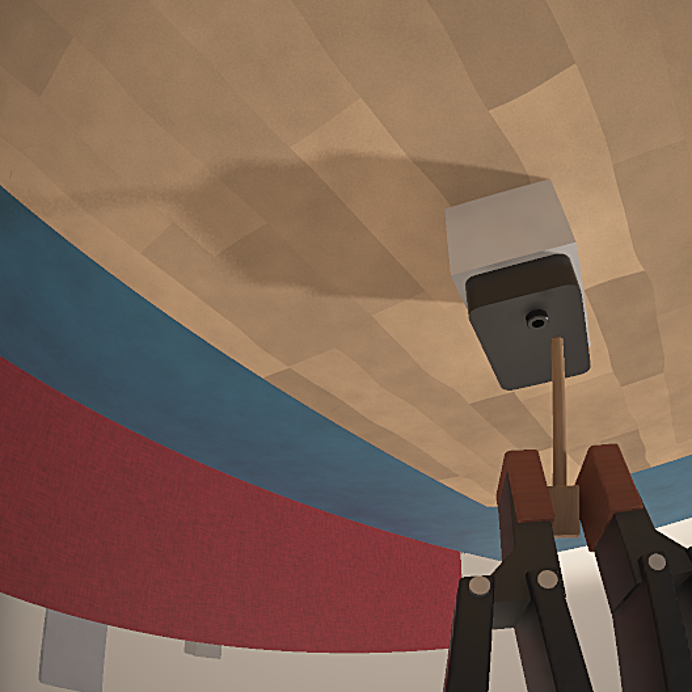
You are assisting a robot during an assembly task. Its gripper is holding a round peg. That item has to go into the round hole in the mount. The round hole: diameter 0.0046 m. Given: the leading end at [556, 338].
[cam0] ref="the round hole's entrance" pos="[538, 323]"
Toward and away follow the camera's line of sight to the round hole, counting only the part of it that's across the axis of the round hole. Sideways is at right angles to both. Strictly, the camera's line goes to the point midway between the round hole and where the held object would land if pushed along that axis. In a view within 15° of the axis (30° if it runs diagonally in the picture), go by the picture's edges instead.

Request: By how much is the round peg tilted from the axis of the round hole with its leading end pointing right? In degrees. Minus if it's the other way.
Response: 9
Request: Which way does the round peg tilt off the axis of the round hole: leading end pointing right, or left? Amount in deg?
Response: 9 degrees right
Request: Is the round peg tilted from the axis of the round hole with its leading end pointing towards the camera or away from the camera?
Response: Towards
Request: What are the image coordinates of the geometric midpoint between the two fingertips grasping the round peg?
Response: [556, 471]
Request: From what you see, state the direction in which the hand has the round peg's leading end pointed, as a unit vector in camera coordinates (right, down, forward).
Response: [0.10, -0.87, 0.48]
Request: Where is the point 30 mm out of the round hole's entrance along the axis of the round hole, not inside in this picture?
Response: [553, 397]
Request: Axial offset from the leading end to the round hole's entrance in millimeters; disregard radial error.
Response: 8 mm
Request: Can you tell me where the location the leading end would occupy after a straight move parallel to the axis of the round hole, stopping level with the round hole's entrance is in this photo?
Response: [552, 320]
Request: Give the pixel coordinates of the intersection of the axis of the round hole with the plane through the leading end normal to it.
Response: [542, 341]
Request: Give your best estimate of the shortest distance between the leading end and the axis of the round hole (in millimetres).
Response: 5
